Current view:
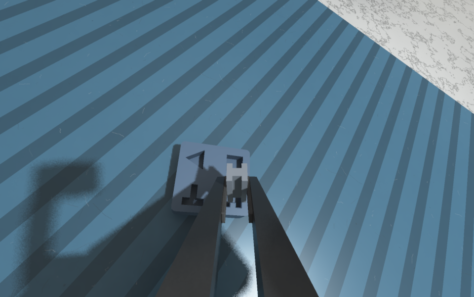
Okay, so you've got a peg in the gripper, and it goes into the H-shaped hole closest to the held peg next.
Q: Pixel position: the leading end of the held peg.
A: [236, 194]

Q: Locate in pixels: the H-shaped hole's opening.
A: [233, 198]

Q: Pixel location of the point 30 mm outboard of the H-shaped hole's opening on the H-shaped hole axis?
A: [243, 190]

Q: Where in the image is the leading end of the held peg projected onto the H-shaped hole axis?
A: [238, 194]

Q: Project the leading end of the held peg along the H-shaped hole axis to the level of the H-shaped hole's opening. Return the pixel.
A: [231, 198]

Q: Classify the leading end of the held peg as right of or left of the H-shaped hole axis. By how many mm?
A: Left, 1.2 mm

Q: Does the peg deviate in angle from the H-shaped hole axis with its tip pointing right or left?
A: Right

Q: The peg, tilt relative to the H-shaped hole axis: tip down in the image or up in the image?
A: Down

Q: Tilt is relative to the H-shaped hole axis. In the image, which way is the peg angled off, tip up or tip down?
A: Tip down
